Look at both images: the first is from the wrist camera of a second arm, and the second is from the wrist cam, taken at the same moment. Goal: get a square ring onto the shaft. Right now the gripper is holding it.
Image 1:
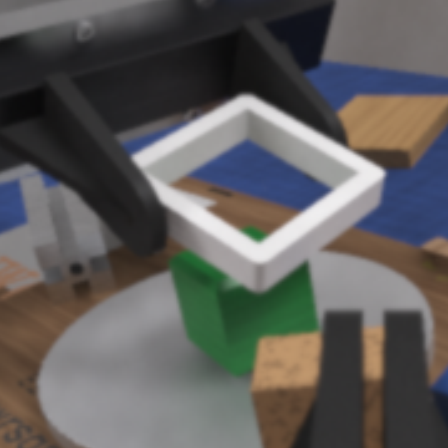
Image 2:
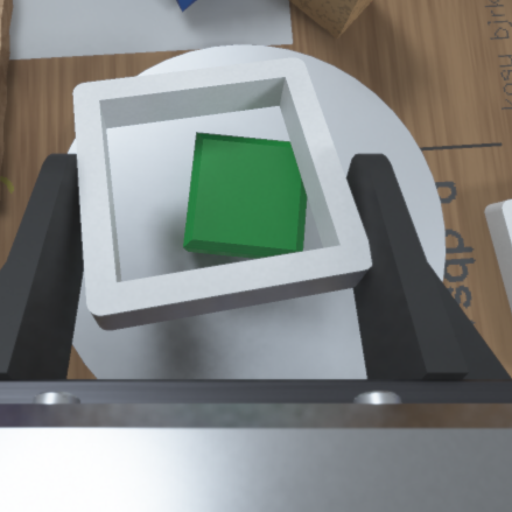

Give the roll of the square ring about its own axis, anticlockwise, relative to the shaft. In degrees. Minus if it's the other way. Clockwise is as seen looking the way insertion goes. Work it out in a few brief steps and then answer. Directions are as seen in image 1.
Across its lower end, its midline runs from [183, 159] to [325, 246]
Matched to the shaft, that would run from [204, 150] to [304, 257]
So it's rolled about 16° anticlockwise
Final answer: 16

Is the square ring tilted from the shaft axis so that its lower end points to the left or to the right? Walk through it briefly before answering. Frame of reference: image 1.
Lower end at [251, 201]
10 mm back along its center line: [252, 168]
If it were straight, that would be at [244, 162]
The difference has a component of 6.9 px to the right
At about 4.21 px/mm, that's 6.9 / 4.21 = 1.6 mm
Its back end leans asin(1.6 / 10) = 9° that way, so its lower end points to the left
Final answer: left

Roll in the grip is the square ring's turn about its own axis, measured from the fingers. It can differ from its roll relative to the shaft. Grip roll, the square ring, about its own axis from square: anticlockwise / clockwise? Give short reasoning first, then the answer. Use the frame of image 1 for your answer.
Across its lower end, its midline runs from [183, 159] to [325, 246]
Square in the fingers, that would run from [196, 153] to [312, 254]
So it's rolled about 11° anticlockwise
Final answer: anticlockwise

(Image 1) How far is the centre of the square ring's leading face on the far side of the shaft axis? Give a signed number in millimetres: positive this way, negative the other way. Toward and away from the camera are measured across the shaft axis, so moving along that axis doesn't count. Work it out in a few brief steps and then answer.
Lower end at [251, 201], shaft at [235, 252]
Gap along the axis ≈ 10.1 mm
Pushed straight on, it lands at [258, 238]
Its miss has a component of 9.0 px further from the camera
Scale that way ≈ 1.67 px/mm
Offset = 9.0 / 1.67 = 5.4 mm
Final answer: 5.4

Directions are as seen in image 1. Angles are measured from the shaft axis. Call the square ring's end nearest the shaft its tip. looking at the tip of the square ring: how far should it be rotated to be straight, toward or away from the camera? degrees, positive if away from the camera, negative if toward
-18°

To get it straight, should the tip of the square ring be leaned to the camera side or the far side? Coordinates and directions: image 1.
Lean it 18° to the camera side.
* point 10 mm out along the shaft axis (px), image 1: [227, 214]
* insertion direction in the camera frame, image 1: [0.10, 0.84, 0.53]
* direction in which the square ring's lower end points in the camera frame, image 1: [-0.12, 0.66, 0.74]
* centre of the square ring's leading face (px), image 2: [210, 192]
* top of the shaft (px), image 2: [248, 193]
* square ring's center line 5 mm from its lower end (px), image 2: [210, 179]
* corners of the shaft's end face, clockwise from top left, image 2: [203, 138], [303, 149], [295, 250], [192, 239]
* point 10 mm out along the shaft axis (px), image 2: [252, 186]
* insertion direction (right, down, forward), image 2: [-0.01, 0.18, 0.98]
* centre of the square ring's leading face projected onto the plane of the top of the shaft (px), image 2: [210, 199]

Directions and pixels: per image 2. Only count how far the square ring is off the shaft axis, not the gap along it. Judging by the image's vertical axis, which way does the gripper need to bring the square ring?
Up

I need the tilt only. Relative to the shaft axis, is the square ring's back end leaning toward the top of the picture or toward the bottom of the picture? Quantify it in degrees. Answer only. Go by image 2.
21° up

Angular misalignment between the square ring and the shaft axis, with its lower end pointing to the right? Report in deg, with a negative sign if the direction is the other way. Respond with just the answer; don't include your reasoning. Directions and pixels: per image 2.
-1
